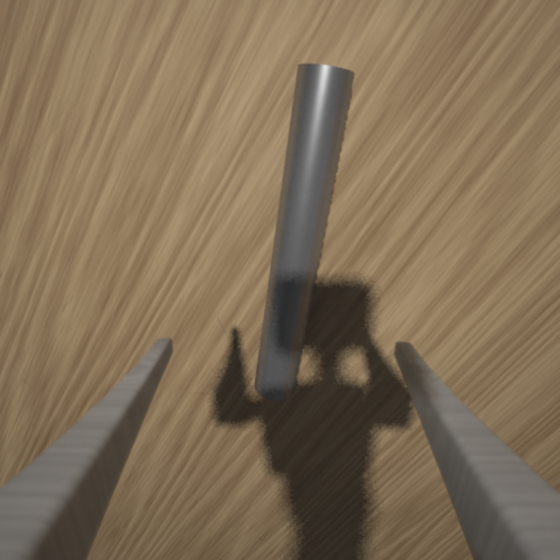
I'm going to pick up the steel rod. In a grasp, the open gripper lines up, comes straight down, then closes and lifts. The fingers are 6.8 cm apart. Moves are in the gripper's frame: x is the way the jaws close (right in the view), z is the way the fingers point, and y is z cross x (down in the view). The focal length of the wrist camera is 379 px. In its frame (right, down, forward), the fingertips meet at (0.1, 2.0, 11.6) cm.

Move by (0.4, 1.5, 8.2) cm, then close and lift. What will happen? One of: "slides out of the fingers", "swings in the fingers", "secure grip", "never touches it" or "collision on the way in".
slides out of the fingers

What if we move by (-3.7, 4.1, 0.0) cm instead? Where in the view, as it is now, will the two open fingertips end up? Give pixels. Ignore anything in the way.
(78, 443) and (272, 447)

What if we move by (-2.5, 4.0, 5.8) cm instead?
(162, 349) and (301, 351)

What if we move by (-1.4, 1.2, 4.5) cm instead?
(173, 311) and (331, 313)

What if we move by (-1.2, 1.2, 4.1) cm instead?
(173, 315) and (335, 318)
